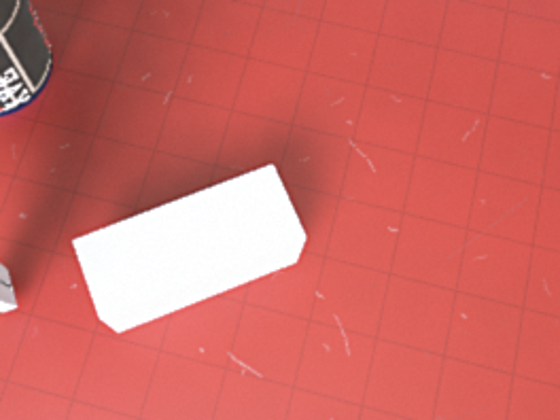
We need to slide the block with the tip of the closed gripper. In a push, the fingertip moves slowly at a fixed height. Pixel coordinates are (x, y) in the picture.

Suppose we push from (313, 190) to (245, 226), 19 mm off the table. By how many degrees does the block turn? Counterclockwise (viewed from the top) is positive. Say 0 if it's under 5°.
0
